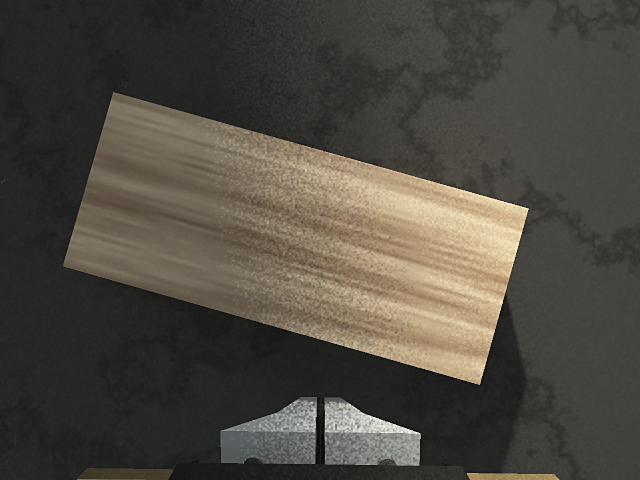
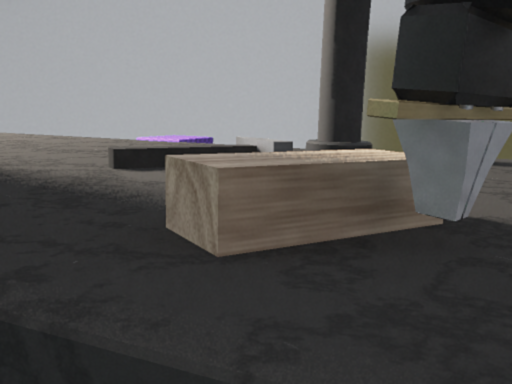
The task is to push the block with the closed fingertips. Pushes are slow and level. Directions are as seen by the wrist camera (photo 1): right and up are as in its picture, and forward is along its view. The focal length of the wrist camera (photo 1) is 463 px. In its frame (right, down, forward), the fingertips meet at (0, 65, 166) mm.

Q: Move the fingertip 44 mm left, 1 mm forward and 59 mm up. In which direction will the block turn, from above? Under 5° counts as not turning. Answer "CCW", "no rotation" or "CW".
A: CW
